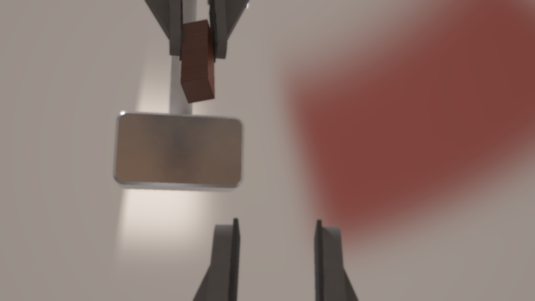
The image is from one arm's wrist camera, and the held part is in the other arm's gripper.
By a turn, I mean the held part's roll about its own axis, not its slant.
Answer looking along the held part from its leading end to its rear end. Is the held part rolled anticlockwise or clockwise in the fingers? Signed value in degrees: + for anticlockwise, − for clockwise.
+19.8
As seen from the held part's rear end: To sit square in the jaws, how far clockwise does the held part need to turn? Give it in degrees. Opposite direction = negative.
-19.8
